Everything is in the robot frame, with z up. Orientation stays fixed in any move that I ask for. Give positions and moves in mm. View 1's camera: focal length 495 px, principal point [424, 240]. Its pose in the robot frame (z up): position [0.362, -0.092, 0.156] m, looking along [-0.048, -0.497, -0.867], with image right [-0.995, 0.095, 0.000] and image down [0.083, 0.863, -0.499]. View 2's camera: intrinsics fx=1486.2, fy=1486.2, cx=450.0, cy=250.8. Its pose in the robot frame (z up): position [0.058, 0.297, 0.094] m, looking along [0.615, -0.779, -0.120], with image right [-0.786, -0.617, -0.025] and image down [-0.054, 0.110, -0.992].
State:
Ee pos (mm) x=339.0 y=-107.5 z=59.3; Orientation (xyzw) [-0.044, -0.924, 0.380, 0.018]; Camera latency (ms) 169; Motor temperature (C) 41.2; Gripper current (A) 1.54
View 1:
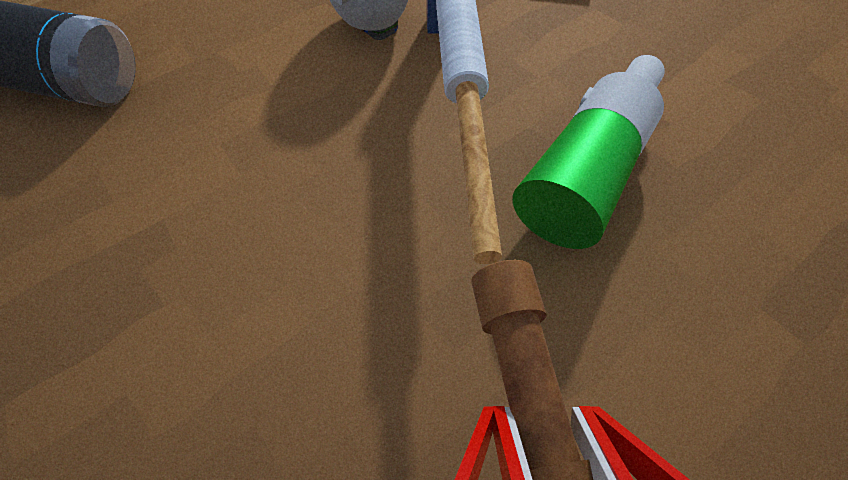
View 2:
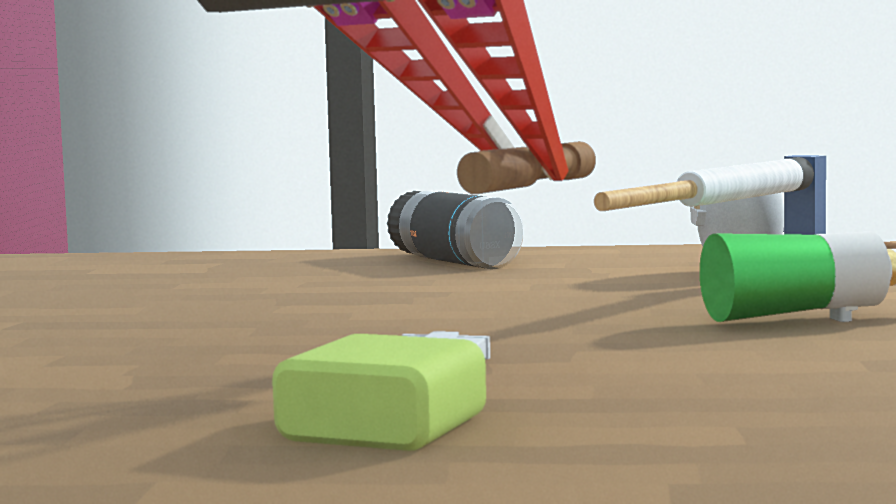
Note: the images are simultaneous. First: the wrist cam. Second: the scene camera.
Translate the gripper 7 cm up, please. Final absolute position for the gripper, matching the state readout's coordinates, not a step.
x=339.0 y=-107.5 z=129.3
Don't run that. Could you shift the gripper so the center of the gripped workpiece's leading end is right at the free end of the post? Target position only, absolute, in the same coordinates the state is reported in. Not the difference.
x=338.1 y=-119.6 z=43.7
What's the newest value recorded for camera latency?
169 ms
